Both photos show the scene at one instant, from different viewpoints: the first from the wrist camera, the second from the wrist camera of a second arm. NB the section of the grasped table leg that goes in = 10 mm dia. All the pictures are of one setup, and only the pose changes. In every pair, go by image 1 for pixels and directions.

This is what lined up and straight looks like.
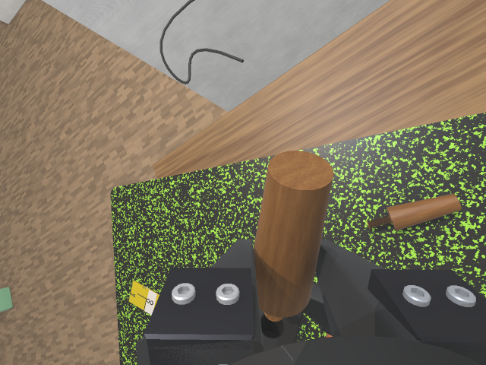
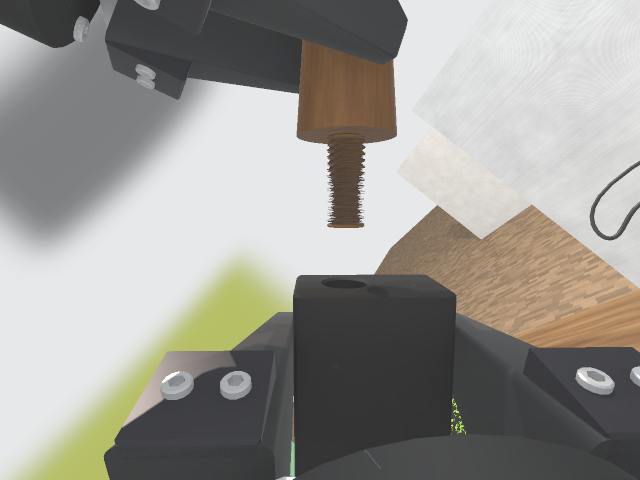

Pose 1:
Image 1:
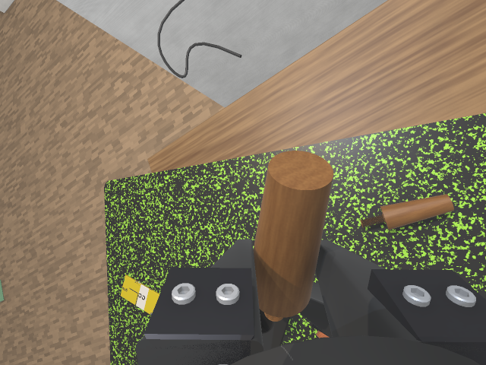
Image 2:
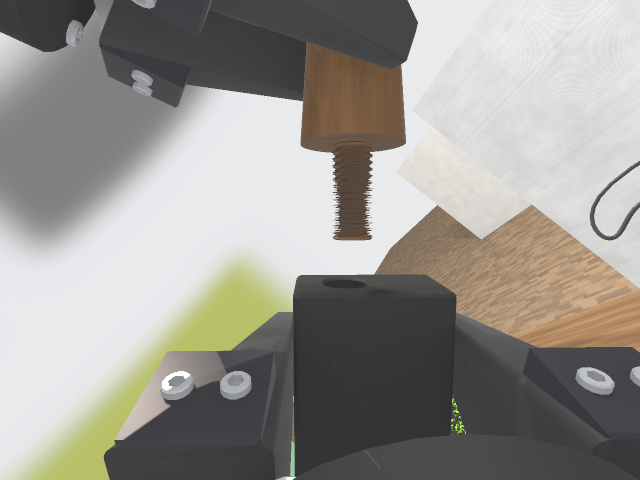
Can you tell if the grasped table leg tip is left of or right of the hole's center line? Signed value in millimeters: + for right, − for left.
5.1

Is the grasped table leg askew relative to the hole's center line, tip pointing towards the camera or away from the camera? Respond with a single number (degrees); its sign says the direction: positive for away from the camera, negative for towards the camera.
0

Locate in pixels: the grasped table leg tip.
x=274, y=310

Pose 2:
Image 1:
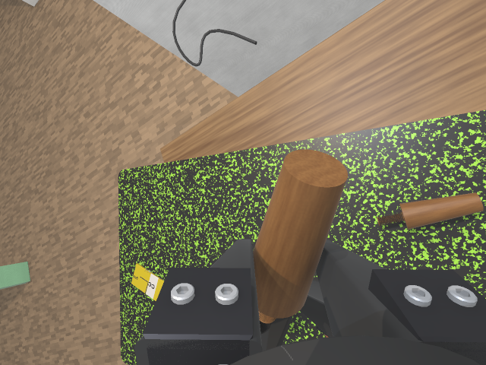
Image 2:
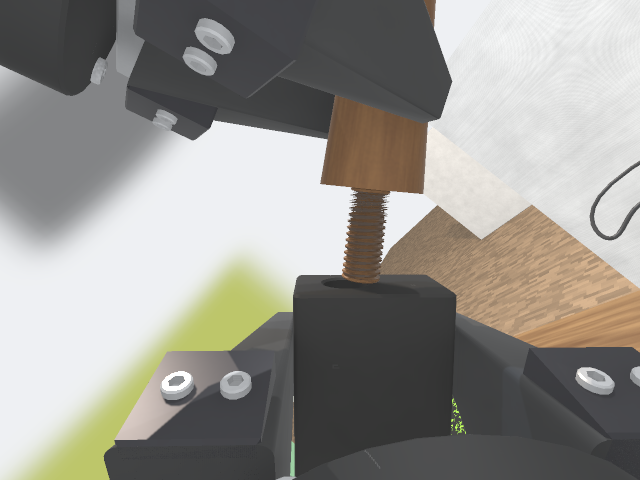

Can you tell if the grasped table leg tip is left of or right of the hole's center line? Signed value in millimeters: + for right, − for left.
3.4

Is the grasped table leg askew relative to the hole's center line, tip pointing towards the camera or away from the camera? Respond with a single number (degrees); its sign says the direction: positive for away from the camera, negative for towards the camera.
-4

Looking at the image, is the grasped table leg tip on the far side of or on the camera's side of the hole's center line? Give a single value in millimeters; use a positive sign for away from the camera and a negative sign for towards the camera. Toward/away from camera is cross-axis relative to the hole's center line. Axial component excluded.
2.7

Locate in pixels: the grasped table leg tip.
x=266, y=312

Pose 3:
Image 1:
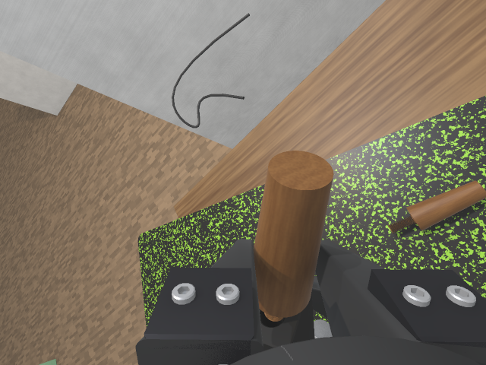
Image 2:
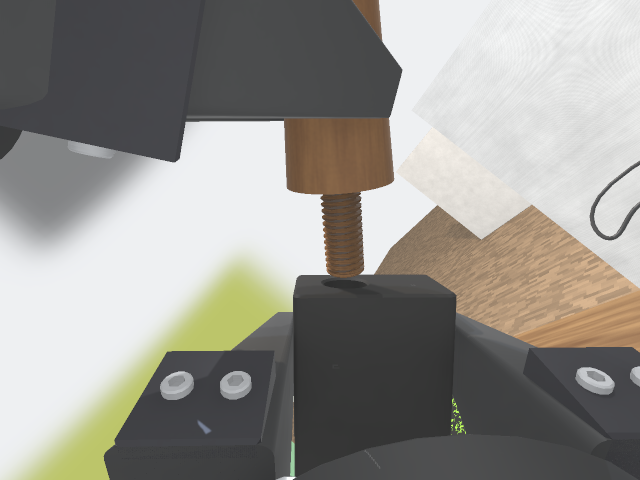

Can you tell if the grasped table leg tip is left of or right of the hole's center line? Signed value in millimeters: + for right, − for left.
1.5

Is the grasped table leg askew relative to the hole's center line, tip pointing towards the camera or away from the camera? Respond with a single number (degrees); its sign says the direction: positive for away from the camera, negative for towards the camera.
11

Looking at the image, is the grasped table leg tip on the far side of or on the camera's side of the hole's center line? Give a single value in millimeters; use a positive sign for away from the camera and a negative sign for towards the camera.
-1.1

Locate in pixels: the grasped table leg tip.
x=274, y=310

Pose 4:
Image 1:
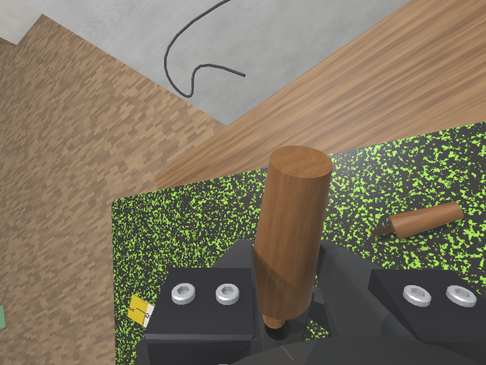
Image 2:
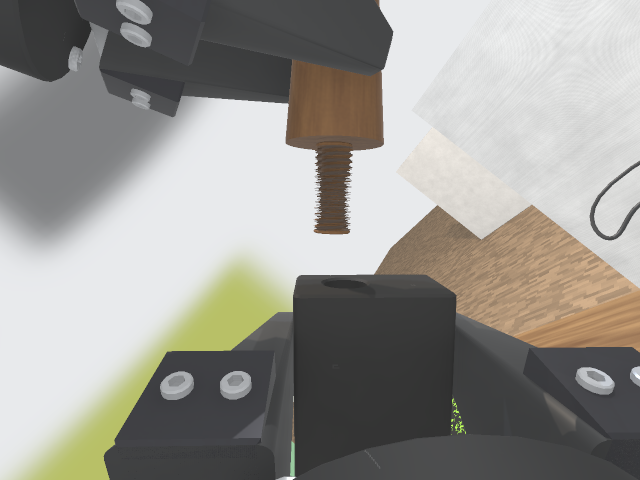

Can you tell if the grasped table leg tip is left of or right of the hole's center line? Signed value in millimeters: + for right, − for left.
-2.2

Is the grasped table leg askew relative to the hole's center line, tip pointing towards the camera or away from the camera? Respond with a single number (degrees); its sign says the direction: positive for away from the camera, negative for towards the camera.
-1

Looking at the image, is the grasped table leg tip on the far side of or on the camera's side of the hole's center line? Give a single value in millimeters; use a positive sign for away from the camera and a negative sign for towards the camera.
-3.1

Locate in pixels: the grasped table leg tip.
x=273, y=317
